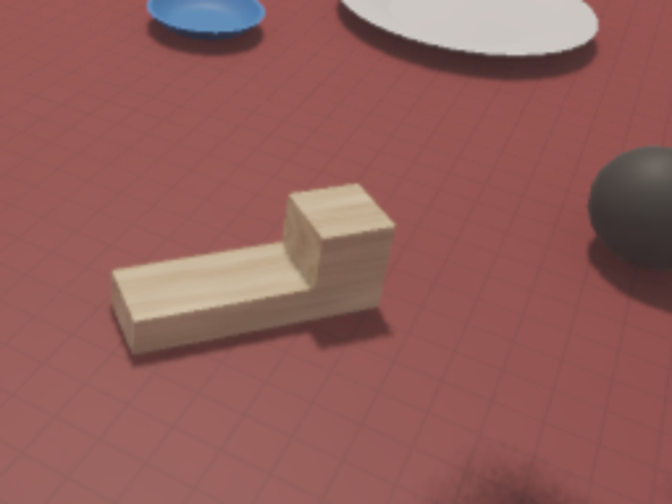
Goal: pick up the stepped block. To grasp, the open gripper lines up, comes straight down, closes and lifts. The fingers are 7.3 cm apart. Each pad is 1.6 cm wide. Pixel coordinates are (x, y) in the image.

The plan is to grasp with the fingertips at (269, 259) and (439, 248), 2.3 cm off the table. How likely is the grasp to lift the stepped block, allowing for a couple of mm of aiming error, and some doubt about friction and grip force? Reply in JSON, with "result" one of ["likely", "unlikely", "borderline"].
{"result": "likely"}
